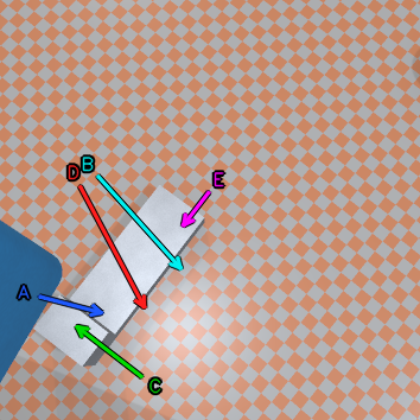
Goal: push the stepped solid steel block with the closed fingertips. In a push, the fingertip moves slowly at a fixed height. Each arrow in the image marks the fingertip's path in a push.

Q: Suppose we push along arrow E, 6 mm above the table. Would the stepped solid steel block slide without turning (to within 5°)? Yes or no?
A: Yes
